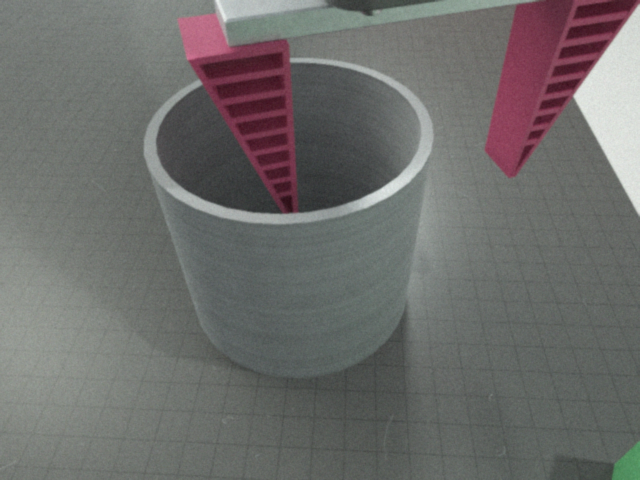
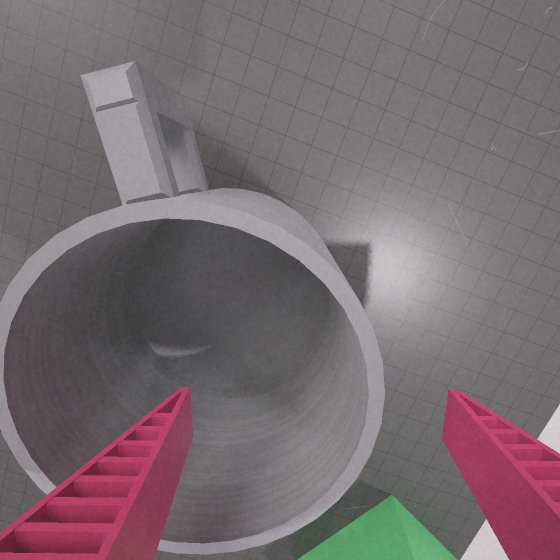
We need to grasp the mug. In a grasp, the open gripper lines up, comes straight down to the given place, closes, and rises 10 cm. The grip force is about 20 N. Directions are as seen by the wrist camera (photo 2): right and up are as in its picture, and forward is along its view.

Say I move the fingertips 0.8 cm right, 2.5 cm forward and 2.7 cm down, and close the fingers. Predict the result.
A finger hits the mug on the way in.
